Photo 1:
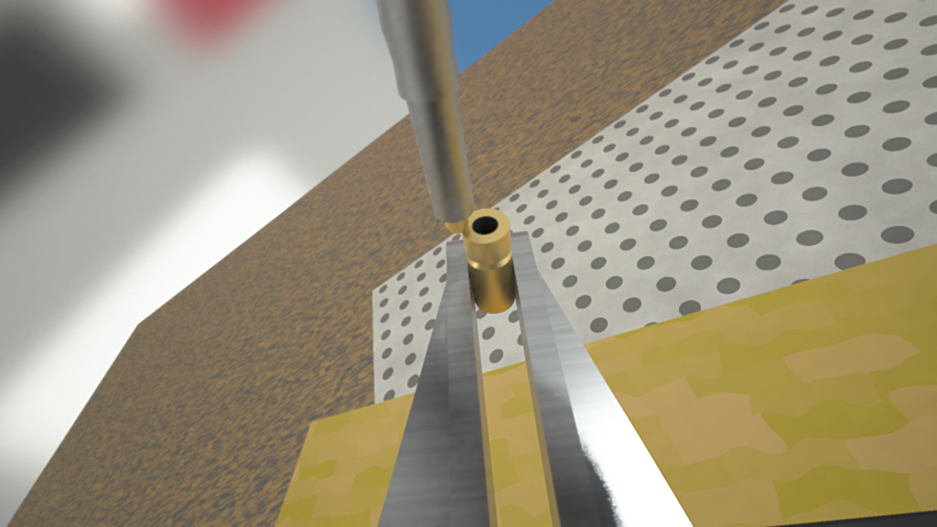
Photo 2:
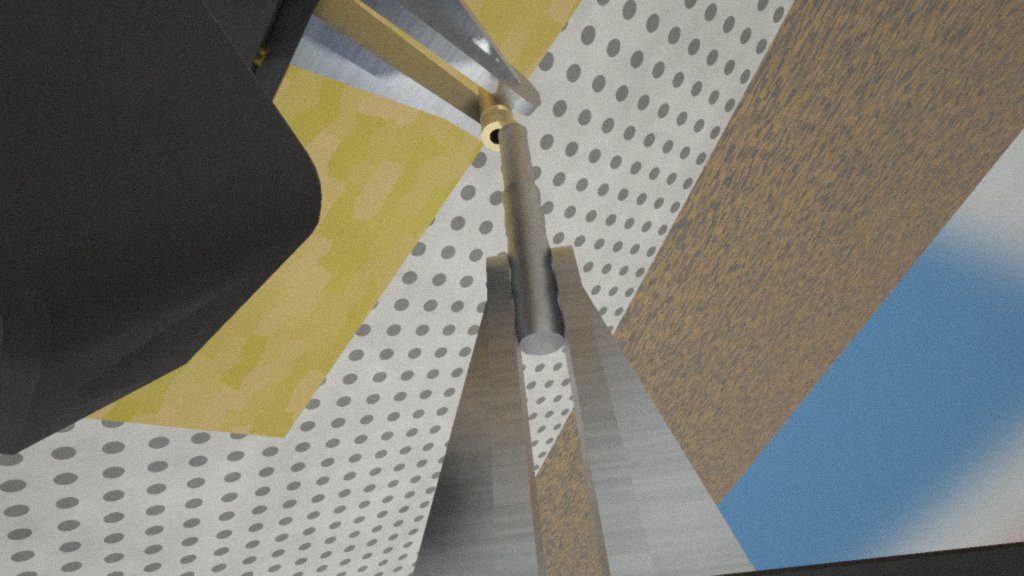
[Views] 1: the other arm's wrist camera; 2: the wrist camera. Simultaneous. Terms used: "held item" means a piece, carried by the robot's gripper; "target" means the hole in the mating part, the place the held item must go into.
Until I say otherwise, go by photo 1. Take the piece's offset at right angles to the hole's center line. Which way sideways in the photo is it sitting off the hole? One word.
left
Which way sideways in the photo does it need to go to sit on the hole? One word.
right
